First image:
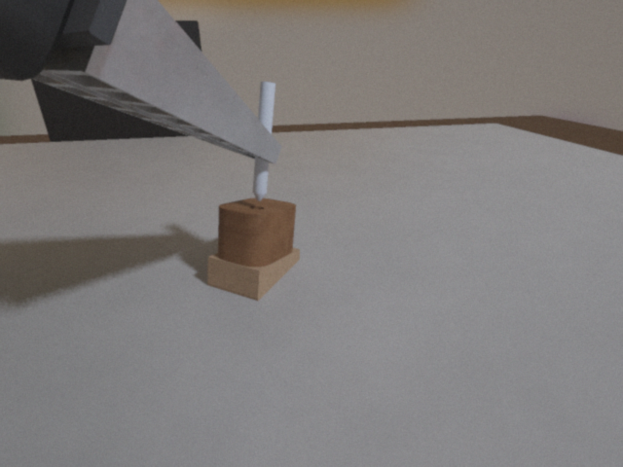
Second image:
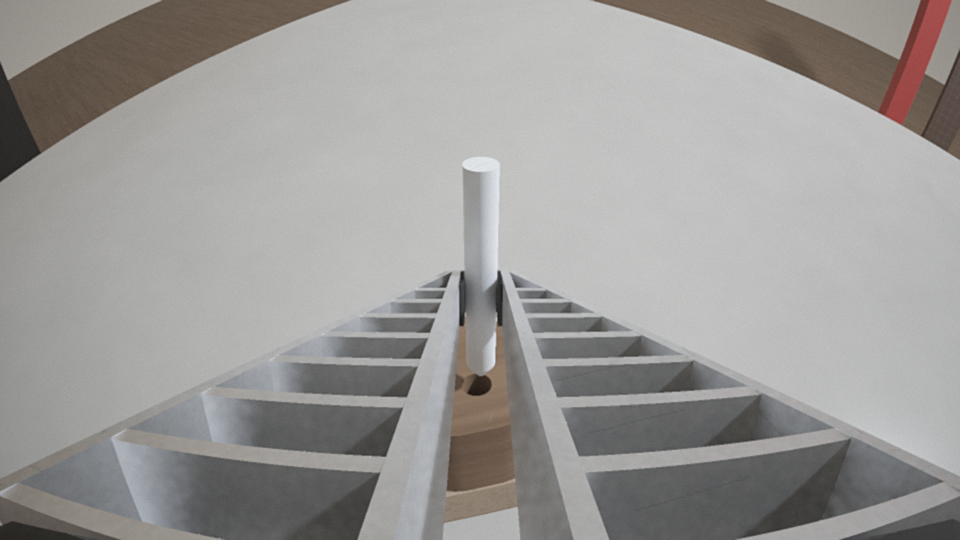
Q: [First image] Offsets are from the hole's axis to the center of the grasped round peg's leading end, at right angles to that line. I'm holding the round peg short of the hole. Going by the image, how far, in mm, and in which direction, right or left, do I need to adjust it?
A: 1.2 mm, left
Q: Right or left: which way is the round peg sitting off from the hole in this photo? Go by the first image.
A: right
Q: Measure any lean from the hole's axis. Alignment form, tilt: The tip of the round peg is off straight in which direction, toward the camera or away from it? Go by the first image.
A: The tip is off straight by 2° away from the camera.
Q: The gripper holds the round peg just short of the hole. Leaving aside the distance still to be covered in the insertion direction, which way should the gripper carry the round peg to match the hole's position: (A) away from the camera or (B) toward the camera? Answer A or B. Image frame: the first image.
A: A
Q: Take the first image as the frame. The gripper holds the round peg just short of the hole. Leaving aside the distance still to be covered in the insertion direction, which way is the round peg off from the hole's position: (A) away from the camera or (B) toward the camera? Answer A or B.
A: B
